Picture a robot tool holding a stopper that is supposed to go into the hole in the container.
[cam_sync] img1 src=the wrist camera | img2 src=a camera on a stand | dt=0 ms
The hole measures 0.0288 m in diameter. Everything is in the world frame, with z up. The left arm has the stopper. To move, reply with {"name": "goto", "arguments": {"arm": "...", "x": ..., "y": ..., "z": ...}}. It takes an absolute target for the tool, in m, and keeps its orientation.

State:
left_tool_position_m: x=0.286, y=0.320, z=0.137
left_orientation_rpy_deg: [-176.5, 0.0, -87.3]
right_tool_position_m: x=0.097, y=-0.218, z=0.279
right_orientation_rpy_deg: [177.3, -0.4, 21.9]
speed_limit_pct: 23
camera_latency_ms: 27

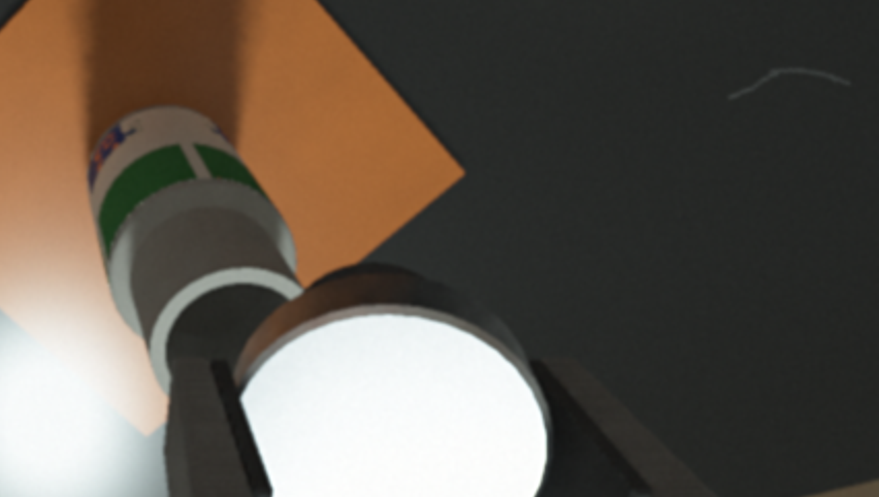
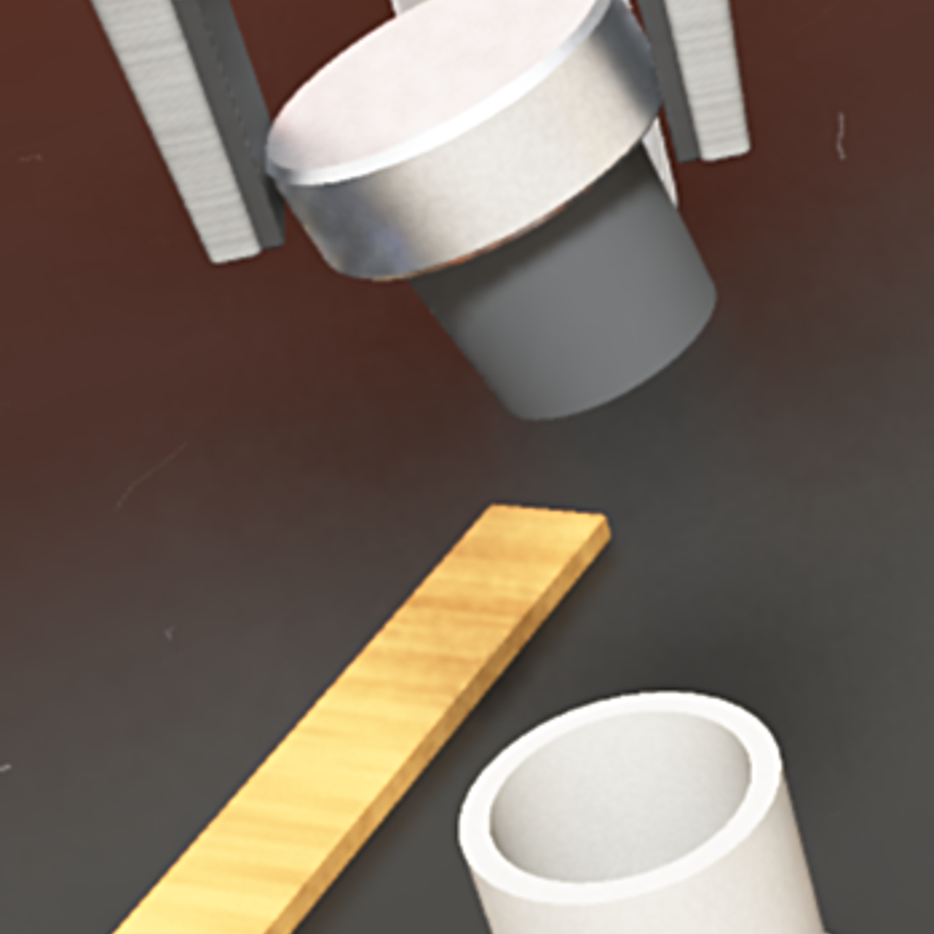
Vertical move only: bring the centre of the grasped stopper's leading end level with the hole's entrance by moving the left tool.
{"name": "goto", "arguments": {"arm": "left", "x": 0.286, "y": 0.320, "z": 0.095}}
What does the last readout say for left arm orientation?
[-176.5, 0.0, -87.3]
